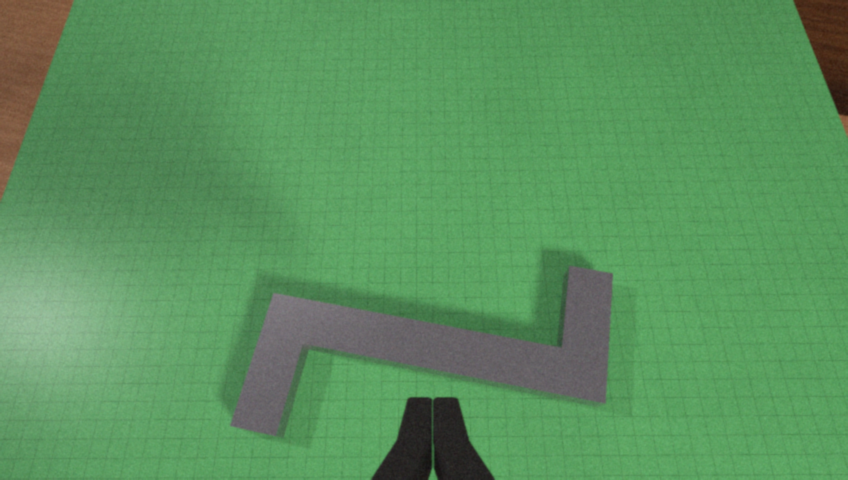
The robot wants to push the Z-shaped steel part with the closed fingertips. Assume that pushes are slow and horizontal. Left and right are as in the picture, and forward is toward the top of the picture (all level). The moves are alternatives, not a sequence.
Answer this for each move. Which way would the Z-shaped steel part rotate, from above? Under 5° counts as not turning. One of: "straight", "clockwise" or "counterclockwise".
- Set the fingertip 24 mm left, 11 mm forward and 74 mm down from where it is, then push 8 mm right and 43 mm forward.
clockwise
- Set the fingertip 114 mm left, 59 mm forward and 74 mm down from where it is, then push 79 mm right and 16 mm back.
straight
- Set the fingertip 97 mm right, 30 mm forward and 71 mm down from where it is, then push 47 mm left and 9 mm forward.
straight
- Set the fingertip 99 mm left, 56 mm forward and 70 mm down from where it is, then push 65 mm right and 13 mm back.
straight
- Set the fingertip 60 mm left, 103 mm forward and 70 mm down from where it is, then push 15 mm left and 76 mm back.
counterclockwise
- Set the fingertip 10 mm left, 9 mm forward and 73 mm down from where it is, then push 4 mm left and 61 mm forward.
clockwise
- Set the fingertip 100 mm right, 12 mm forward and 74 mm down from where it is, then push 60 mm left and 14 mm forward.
straight
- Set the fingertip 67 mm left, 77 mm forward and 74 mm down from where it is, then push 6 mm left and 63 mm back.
counterclockwise
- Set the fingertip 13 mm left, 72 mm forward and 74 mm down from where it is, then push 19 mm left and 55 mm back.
counterclockwise
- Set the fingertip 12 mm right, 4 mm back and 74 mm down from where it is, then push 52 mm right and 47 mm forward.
counterclockwise
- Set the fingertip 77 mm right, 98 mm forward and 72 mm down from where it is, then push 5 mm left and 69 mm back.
clockwise
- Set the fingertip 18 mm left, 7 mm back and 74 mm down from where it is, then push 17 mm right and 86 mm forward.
clockwise
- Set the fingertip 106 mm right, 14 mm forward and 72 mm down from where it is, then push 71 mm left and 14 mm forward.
straight
